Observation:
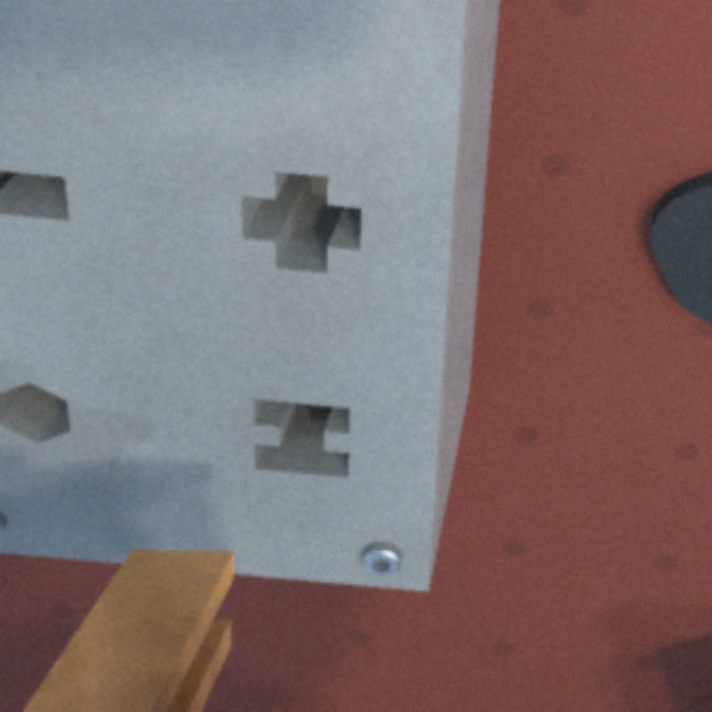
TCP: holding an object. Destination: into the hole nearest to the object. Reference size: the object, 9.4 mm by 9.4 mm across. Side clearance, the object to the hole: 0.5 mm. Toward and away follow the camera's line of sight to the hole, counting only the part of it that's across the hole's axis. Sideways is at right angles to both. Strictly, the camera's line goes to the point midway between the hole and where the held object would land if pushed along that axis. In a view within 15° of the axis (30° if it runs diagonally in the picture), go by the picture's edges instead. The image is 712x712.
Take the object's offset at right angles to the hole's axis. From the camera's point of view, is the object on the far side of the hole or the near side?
The far side
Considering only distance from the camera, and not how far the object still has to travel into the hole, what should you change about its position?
Move it closer to the camera
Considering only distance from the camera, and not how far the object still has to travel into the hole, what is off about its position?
It is too far from the camera
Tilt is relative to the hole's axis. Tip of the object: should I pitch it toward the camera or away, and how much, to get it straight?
Toward, 21°
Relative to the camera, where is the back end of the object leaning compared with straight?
Toward the camera
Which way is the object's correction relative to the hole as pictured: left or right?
Right
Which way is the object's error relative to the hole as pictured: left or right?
Left
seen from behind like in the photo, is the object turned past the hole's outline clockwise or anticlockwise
anticlockwise
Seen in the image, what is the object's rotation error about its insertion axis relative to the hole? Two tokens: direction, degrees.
anticlockwise 3
